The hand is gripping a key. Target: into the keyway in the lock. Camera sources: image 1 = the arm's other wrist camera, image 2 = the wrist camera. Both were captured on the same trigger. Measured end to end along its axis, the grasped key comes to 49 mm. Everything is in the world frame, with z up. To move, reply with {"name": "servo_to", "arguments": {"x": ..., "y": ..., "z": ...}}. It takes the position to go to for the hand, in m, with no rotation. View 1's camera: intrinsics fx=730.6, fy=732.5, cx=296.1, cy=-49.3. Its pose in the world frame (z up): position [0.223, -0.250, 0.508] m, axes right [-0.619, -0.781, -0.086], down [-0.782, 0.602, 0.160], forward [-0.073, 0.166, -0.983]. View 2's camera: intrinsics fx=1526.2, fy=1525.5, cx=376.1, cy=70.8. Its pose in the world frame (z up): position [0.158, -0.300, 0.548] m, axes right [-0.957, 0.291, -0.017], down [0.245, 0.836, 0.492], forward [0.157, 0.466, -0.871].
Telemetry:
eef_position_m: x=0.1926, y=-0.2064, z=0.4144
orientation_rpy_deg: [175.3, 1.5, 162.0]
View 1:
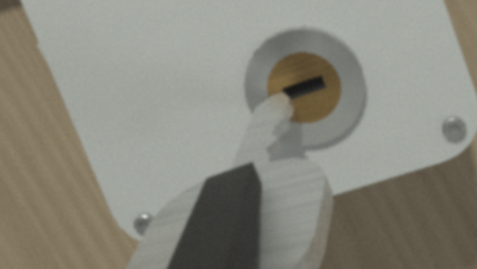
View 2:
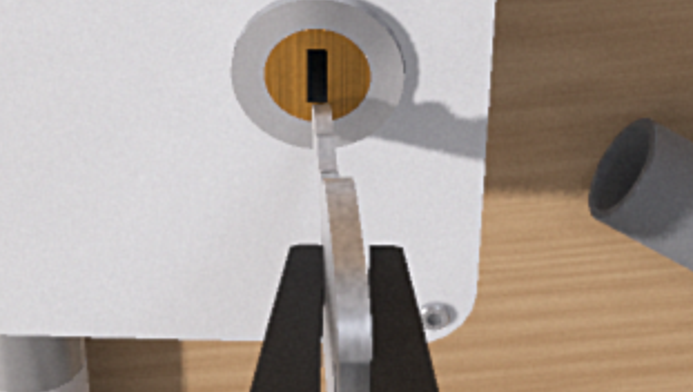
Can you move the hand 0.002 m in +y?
{"name": "servo_to", "arguments": {"x": 0.1926, "y": -0.2044, "z": 0.4144}}

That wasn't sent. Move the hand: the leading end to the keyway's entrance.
{"name": "servo_to", "arguments": {"x": 0.1915, "y": -0.2110, "z": 0.4140}}

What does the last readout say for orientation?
[175.3, 1.5, 162.0]
